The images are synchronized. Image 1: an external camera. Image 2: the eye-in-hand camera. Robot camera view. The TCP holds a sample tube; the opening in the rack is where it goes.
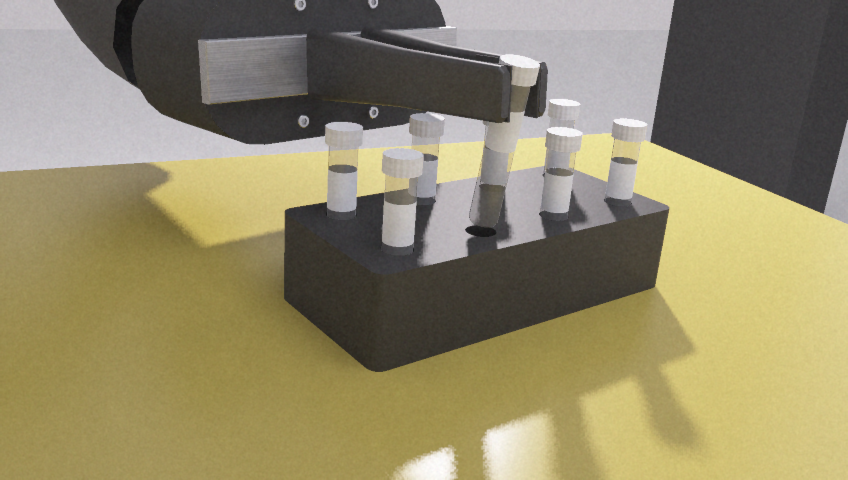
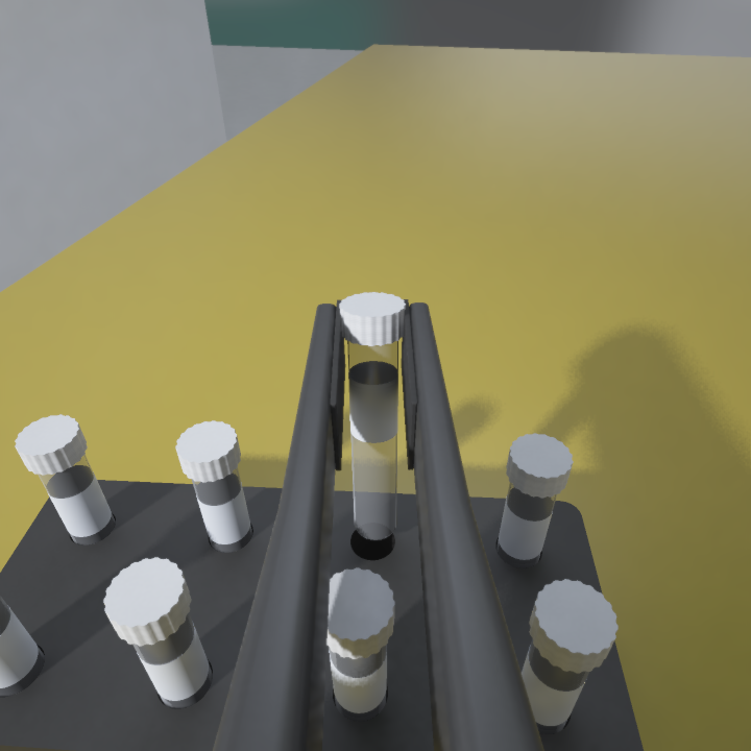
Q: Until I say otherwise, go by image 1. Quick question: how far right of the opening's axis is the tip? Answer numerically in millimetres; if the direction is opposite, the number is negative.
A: 0

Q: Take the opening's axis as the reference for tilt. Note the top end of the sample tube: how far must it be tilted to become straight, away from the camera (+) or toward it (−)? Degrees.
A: 6°

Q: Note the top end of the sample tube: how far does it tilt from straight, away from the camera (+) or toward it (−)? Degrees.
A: -6°

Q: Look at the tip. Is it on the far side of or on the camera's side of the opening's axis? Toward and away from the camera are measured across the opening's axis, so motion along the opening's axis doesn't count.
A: camera's side

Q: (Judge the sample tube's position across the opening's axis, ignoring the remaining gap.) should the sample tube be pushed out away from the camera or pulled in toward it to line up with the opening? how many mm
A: pushed out away from the camera, 1 mm

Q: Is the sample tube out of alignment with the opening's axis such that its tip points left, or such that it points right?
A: left

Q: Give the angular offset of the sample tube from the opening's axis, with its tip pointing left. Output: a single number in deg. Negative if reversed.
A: 7
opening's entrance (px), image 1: (480, 231)
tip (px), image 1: (482, 220)
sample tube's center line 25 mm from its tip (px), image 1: (498, 153)
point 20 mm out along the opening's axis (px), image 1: (486, 175)
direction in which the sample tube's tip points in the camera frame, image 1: [-0.17, 0.87, 0.47]
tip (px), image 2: (375, 526)
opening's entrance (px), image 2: (372, 541)
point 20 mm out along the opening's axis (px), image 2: (371, 485)
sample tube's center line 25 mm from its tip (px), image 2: (374, 439)
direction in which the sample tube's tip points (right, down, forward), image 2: [0.01, 0.88, 0.48]
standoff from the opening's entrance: 4 mm
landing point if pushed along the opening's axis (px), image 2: (375, 537)
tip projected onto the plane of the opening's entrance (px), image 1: (481, 232)
